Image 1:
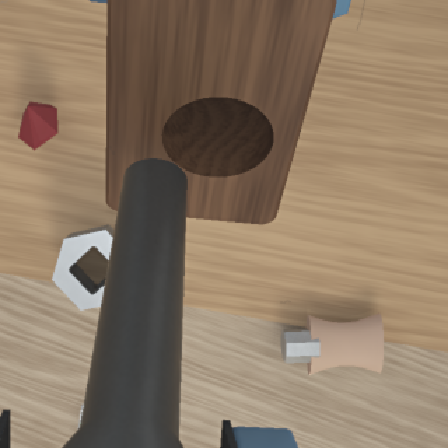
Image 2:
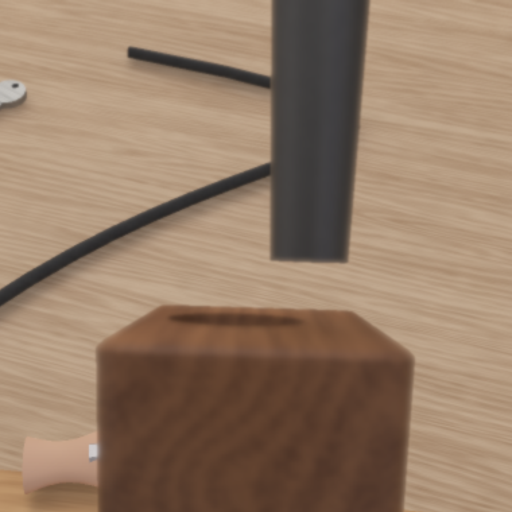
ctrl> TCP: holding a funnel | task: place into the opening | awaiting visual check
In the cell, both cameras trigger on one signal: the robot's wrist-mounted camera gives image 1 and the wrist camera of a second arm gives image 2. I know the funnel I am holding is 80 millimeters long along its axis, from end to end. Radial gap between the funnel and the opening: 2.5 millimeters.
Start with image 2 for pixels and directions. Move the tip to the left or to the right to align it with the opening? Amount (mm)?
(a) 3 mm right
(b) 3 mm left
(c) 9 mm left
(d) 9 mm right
c
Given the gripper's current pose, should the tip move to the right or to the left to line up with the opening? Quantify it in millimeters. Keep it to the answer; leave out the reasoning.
9 mm left
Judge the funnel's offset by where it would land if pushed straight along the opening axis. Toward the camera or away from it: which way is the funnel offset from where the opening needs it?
Away
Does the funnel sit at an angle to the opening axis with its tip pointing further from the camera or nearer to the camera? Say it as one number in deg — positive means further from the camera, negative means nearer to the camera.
0.0
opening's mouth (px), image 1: [217, 139]
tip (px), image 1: [155, 181]
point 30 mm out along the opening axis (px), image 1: [210, 295]
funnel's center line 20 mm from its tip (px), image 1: [144, 285]
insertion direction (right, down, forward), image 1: [0.11, -0.81, 0.57]
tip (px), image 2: [308, 261]
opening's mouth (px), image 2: [236, 319]
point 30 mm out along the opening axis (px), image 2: [242, 70]
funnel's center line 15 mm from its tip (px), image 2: [314, 140]
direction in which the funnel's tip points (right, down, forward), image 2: [-0.03, 0.98, 0.20]
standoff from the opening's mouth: 8 mm
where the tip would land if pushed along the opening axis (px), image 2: [306, 319]
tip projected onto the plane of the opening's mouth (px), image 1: [158, 146]
